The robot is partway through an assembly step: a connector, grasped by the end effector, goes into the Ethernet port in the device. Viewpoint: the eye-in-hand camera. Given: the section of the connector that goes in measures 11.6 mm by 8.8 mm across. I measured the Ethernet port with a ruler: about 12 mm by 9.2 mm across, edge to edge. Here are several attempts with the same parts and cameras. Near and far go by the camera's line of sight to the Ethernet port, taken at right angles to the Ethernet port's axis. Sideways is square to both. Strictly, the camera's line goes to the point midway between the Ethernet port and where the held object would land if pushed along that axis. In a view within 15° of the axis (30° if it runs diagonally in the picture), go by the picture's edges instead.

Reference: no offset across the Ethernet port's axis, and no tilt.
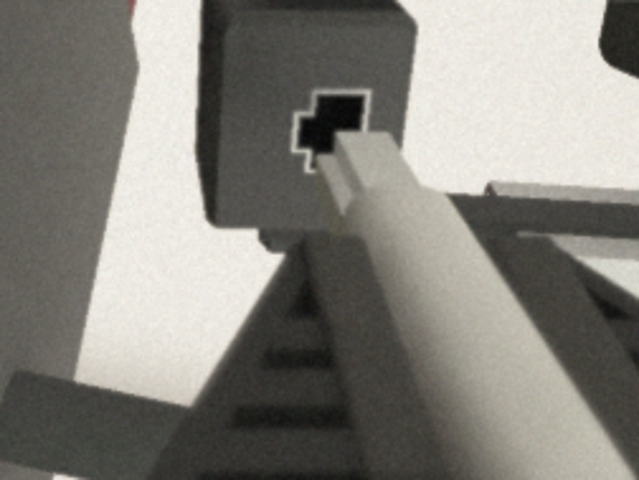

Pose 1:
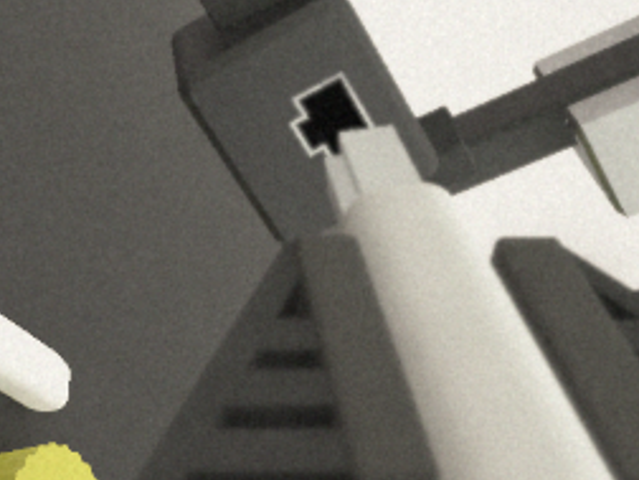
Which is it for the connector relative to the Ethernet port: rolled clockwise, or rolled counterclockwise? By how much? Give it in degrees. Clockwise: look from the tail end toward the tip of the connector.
22 degrees clockwise
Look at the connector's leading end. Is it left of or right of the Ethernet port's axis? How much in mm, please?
1 mm right
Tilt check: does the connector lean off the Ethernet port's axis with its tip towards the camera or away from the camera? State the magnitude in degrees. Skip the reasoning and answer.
0 degrees

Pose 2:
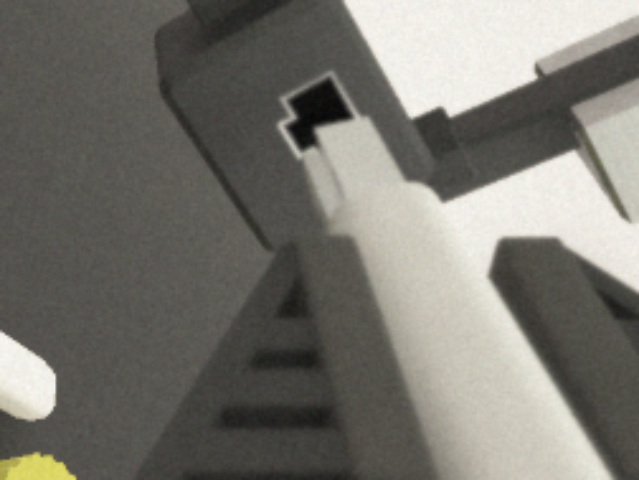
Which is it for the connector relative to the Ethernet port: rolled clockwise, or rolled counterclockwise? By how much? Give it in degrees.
18 degrees clockwise
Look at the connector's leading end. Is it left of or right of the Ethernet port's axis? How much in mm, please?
0 mm
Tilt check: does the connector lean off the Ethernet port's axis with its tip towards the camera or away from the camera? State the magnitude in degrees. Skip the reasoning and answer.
6 degrees towards

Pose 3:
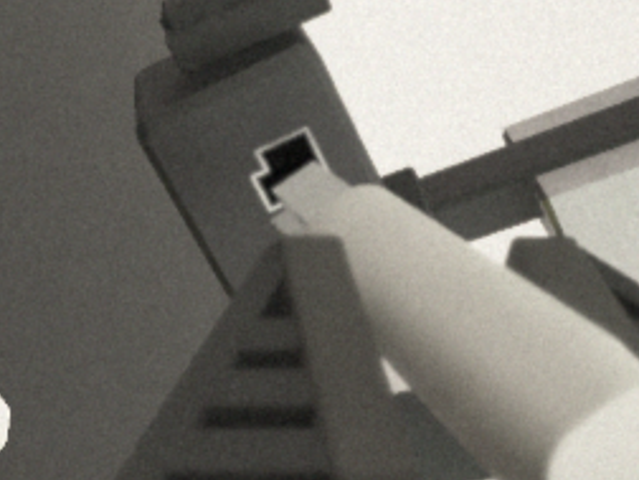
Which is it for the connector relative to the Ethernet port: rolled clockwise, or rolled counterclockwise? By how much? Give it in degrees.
4 degrees counterclockwise
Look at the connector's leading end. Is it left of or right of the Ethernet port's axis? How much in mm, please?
0 mm
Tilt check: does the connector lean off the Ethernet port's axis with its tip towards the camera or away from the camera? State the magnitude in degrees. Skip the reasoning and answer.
9 degrees away

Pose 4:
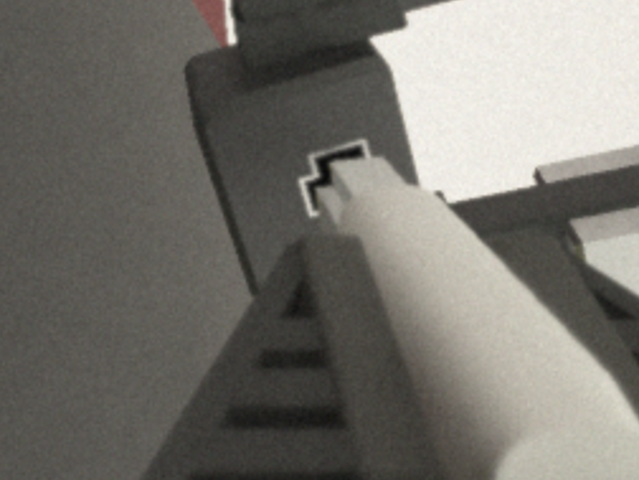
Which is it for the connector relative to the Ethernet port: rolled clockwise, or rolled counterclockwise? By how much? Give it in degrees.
11 degrees clockwise
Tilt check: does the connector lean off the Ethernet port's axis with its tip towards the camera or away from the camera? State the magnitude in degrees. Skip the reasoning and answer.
11 degrees away

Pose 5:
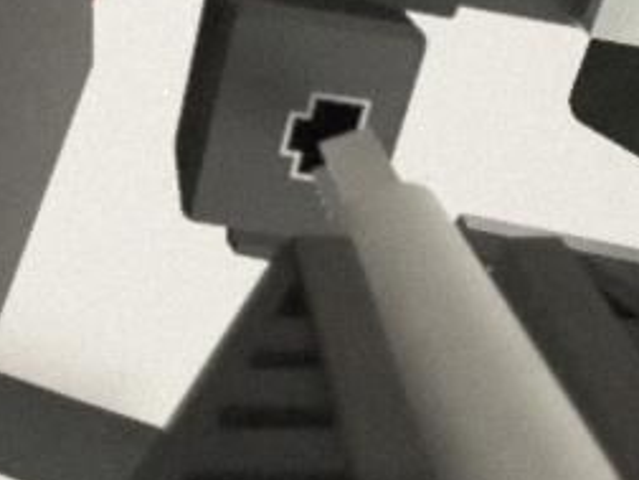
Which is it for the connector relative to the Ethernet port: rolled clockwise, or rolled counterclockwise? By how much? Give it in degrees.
32 degrees counterclockwise
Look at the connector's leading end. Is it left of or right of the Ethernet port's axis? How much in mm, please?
1 mm right
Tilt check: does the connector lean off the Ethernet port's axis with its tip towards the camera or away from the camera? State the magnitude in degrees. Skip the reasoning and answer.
0 degrees

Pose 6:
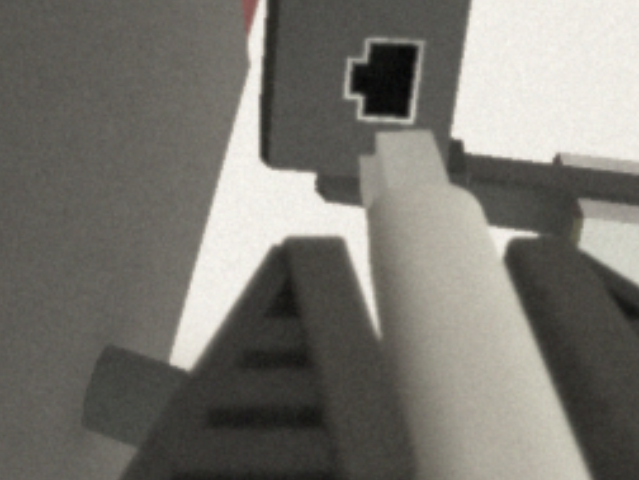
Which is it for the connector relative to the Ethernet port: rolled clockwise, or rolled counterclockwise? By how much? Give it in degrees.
8 degrees counterclockwise
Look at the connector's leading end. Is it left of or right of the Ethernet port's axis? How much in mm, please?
2 mm left
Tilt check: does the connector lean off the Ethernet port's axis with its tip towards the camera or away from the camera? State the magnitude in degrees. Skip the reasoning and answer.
1 degree towards

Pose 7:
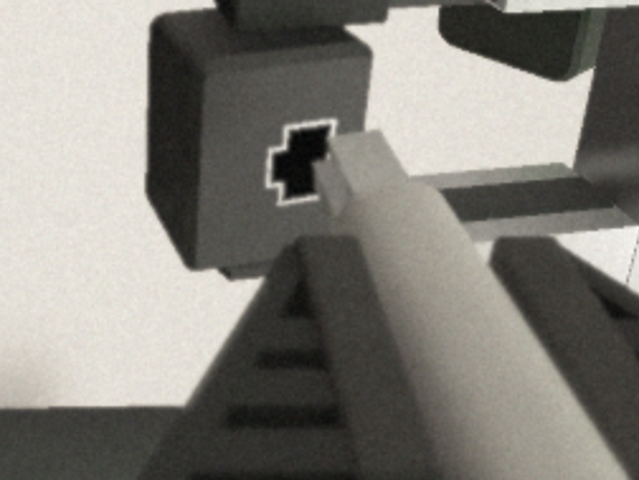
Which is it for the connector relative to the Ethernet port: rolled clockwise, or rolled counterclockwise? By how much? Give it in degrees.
11 degrees counterclockwise
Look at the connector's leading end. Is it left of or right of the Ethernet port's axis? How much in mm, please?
4 mm right
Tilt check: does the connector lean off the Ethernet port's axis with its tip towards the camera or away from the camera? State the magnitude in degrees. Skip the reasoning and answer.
12 degrees away
